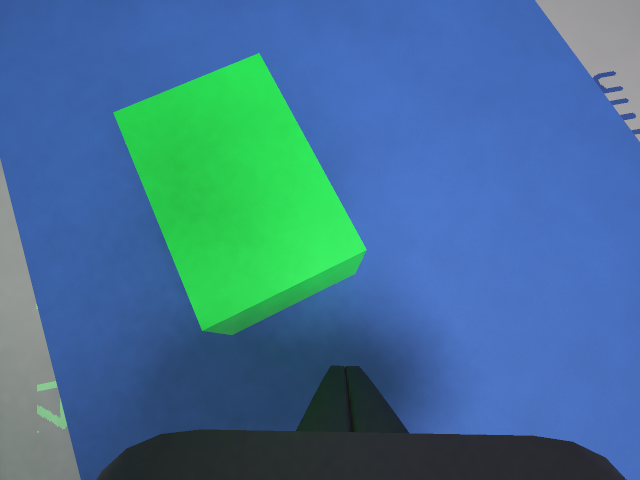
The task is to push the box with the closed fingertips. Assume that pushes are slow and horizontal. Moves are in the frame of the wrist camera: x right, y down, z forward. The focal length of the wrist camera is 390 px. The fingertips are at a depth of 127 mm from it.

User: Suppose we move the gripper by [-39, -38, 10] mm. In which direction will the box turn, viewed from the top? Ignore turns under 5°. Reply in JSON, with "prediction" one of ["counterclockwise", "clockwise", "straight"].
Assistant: {"prediction": "clockwise"}
